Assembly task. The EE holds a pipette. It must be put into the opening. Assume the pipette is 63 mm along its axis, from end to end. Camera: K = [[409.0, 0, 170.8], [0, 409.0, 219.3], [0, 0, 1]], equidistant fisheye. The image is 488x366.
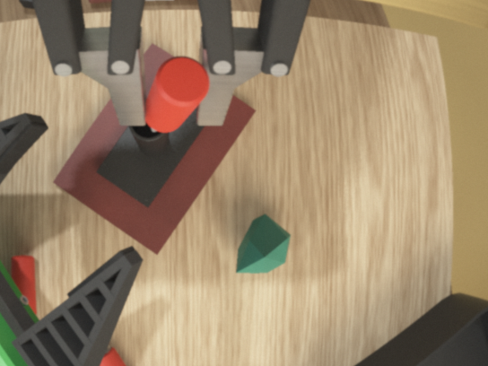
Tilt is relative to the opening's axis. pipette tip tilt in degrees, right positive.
-9
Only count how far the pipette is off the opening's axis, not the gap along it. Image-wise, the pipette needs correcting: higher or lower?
Higher
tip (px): [154, 129]
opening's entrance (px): [148, 121]
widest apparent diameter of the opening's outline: 35 px
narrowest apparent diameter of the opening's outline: 33 px
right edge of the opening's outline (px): [165, 121]
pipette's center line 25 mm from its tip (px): [162, 114]
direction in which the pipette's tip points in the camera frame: [-0.16, -0.01, 0.99]
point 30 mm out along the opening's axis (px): [143, 102]
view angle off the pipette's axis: 14°
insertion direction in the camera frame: [0.00, -0.02, 1.00]
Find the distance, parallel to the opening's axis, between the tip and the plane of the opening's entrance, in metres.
Unclear from nearly end-on: about 0.0040 to 0.0220 m. A look from the side would settle it.
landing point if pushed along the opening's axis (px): [154, 132]
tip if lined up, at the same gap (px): [147, 117]
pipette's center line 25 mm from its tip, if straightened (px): [151, 114]
